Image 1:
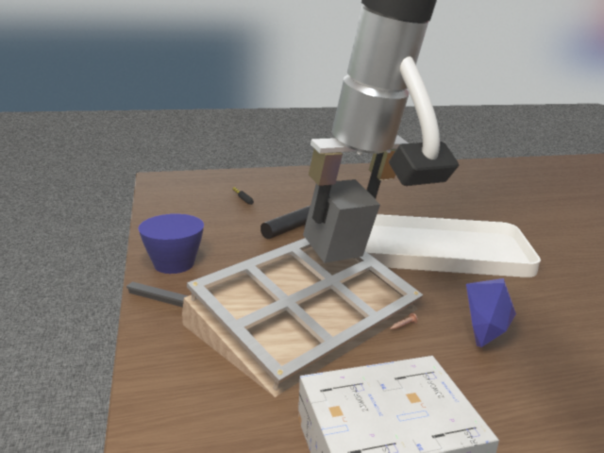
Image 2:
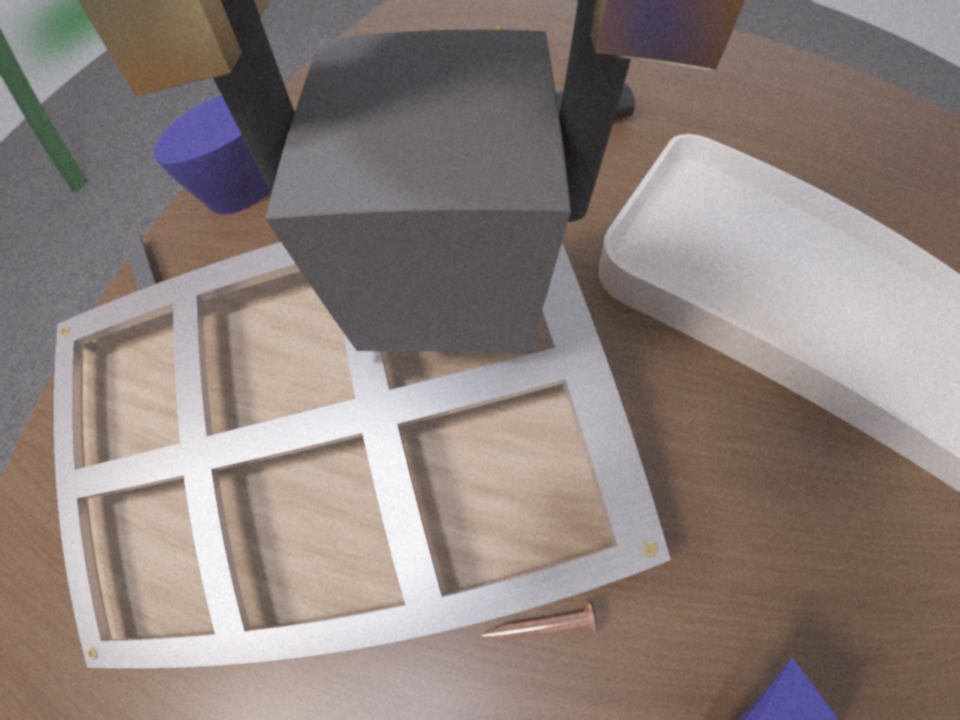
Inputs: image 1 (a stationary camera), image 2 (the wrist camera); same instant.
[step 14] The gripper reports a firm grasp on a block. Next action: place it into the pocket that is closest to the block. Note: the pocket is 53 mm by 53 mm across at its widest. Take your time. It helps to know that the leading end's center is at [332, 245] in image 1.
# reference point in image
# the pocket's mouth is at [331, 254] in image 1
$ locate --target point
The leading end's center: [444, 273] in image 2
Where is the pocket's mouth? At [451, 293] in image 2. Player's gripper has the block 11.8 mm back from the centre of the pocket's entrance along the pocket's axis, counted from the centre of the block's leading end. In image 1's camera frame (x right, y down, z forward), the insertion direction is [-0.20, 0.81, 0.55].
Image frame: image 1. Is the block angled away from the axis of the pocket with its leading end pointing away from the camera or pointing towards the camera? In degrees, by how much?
Away, 1°
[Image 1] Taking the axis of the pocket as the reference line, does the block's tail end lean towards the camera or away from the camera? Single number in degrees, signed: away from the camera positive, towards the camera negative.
-1
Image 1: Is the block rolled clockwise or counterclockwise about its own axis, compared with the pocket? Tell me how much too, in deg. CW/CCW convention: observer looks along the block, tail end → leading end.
Clockwise, 15°
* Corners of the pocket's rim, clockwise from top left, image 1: [299, 248], [331, 235], [364, 260], [332, 275]
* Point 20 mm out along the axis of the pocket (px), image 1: [336, 240]
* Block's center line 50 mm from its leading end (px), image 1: [343, 208]
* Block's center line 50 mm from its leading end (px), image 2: [430, 166]
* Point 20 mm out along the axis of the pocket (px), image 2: [448, 262]
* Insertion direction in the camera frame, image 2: [-0.01, 0.31, 0.95]
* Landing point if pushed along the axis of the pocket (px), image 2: [446, 290]
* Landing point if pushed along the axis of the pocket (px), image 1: [330, 254]
